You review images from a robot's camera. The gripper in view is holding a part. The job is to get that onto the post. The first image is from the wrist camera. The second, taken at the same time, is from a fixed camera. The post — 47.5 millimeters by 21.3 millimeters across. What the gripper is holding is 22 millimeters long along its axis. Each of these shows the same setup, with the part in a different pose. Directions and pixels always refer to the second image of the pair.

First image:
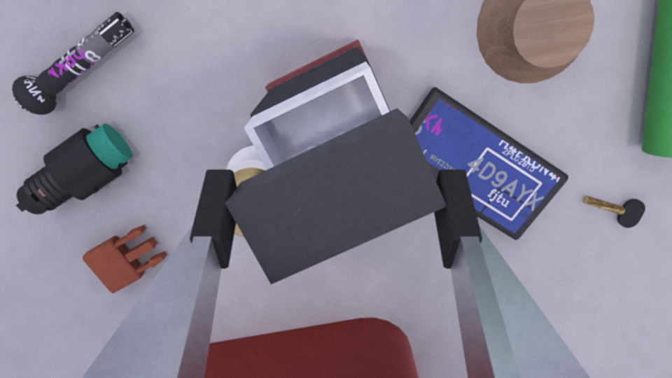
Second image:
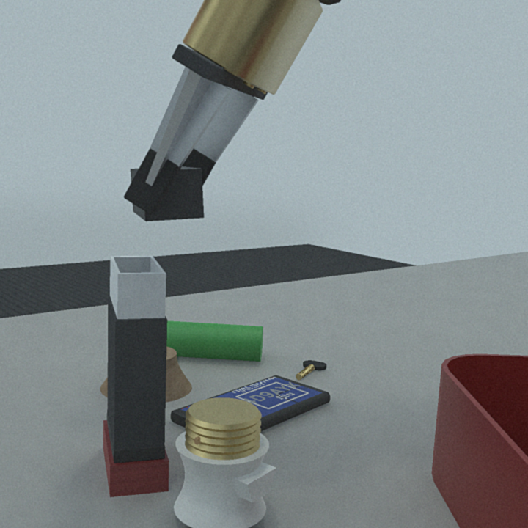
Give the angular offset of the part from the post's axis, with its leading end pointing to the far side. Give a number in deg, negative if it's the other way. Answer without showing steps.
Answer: -1
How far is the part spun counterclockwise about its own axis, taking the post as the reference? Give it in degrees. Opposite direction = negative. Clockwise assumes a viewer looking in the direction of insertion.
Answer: 0
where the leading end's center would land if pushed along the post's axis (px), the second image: [165, 264]
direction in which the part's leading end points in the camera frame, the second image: [0.03, 0.99, 0.17]

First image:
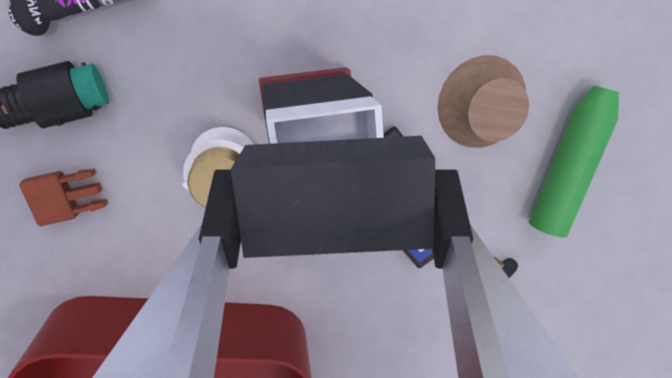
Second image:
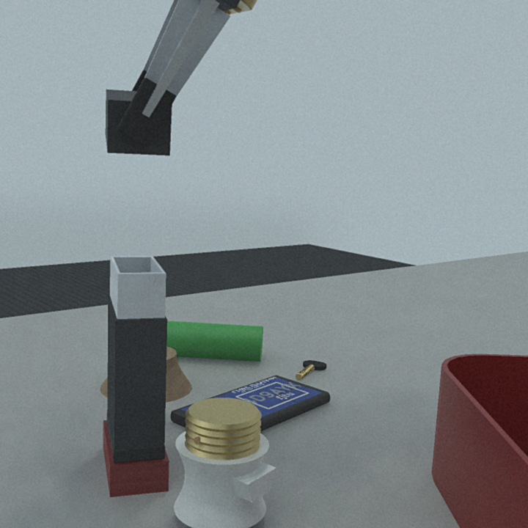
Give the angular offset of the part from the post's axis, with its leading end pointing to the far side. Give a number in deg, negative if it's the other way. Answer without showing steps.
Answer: 8
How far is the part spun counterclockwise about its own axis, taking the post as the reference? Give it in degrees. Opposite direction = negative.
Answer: -3
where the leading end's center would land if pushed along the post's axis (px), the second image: [133, 266]
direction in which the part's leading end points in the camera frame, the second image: [-0.08, 0.95, 0.30]

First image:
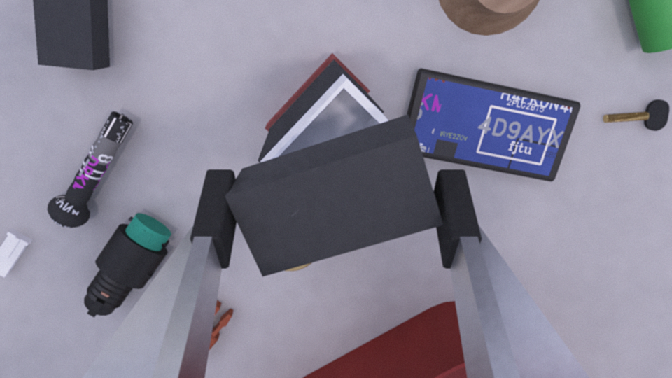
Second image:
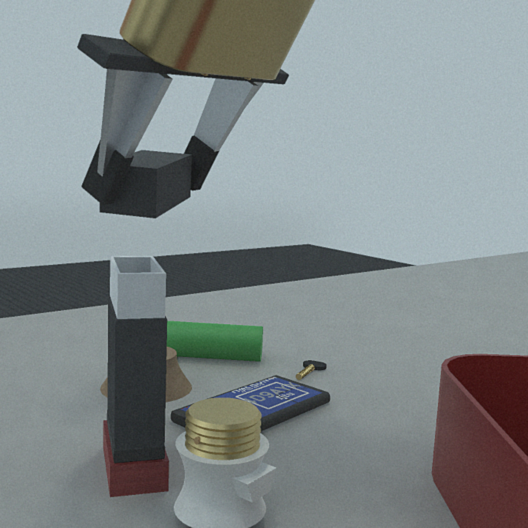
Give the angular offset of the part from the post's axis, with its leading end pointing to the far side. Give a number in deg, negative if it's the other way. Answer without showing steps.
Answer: 7
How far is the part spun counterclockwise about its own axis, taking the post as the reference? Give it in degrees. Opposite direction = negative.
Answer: -27
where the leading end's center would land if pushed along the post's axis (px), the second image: [147, 264]
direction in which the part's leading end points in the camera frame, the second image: [-0.07, 0.96, 0.28]

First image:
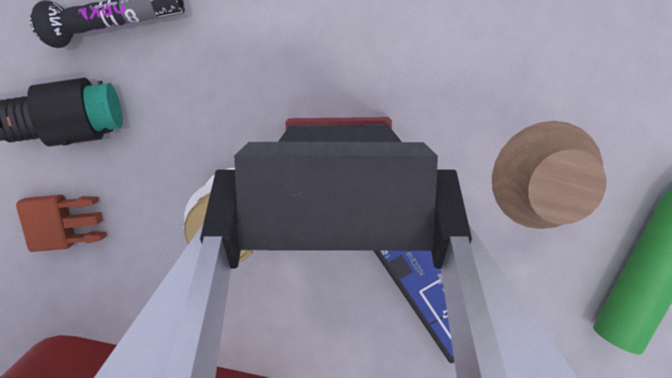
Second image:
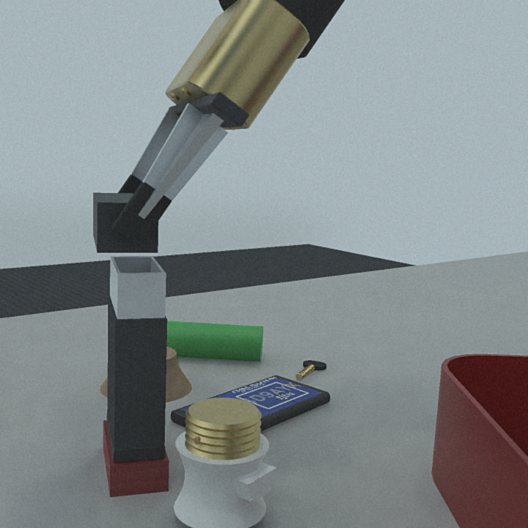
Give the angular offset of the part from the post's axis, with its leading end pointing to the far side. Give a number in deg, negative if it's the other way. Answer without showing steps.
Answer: 0
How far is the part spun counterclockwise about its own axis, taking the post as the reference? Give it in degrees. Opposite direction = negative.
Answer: -1
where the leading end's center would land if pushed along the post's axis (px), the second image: [123, 264]
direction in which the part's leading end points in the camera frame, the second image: [-0.04, 0.98, 0.17]

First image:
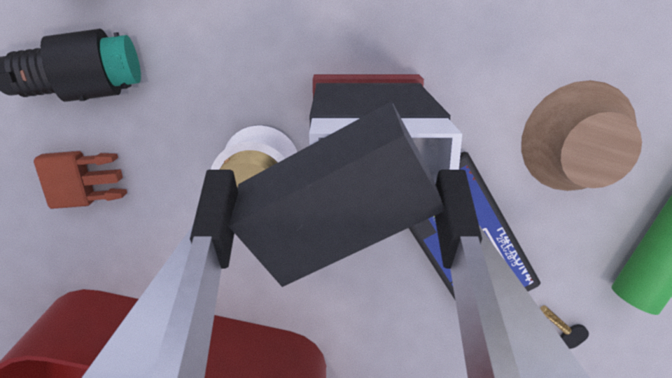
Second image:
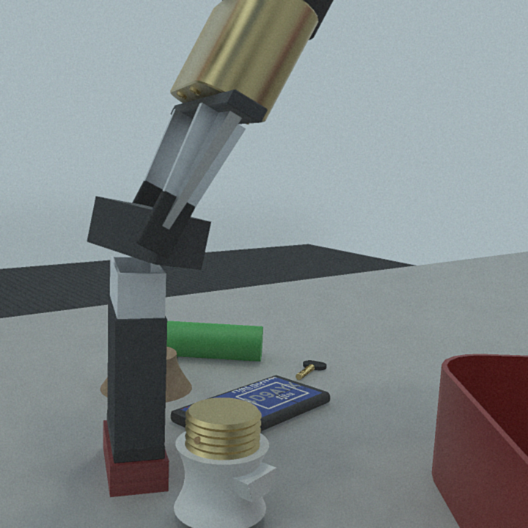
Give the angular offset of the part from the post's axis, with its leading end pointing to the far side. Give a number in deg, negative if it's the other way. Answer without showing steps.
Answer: -4
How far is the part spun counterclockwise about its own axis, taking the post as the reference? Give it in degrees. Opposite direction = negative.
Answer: 30
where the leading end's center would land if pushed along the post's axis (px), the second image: [142, 270]
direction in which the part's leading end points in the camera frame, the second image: [-0.21, 0.98, 0.07]
